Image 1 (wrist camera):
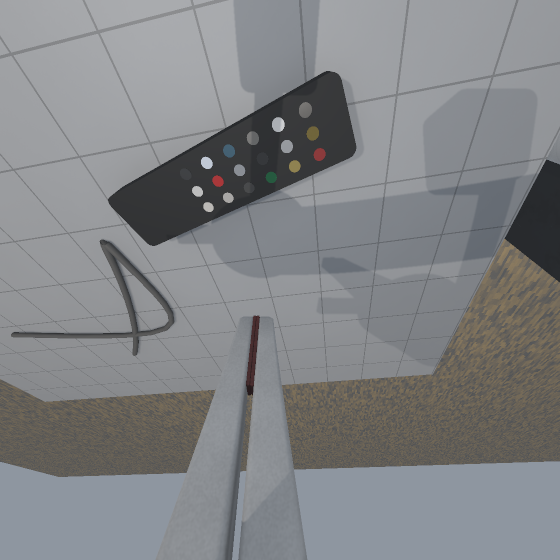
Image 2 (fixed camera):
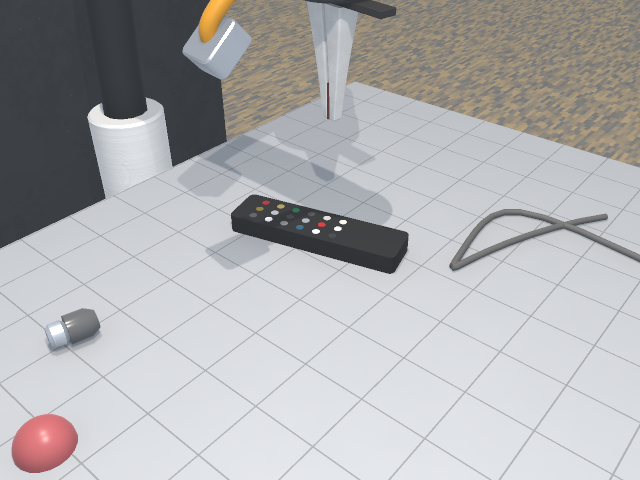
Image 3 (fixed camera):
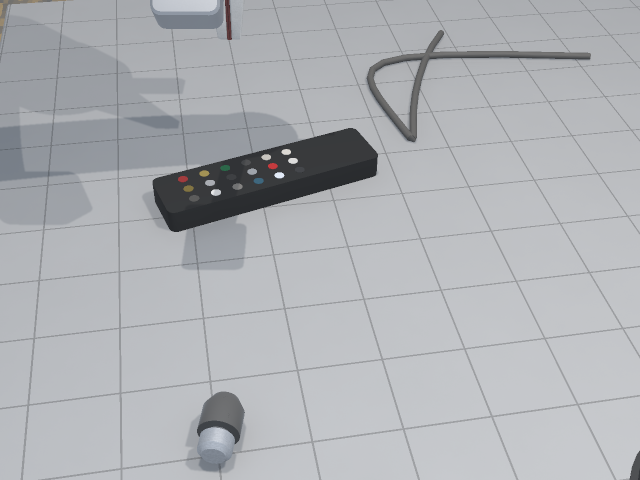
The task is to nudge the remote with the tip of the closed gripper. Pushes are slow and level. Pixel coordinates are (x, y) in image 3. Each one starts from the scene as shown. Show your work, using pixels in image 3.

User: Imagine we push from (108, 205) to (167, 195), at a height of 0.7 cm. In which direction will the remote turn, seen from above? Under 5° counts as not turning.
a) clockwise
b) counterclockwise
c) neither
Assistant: Center of mass: (268, 177)
The line of the push goes through the center of mass.
That leaves almost no lever to turn it.
Answer: c

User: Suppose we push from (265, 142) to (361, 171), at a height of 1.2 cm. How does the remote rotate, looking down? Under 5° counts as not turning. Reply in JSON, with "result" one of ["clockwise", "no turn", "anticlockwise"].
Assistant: Center of mass: (268, 177)
Looking along the push, its line passes 3.4 cm left of the center of mass.
Pushing on the left turns it clockwise.
Answer: {"result": "clockwise"}

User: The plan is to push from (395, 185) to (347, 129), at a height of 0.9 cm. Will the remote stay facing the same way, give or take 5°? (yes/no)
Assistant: Center of mass: (268, 177)
Looking along the push, its line passes 8.0 cm right of the center of mass.
Pushing on the right turns it counterclockwise.
Answer: no

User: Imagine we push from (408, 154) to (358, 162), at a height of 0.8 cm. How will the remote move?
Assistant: Center of mass: (268, 177)
The line of the push goes through the center of mass.
That leaves almost no lever to turn it.
Answer: It slides along with almost no turn.

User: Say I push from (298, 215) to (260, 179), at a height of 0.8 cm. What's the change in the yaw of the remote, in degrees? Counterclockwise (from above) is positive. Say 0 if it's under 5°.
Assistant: Center of mass: (268, 177)
Looking along the push, its line passes 0.5 cm left of the center of mass.
Pushing on the left turns it clockwise.
Answer: -20
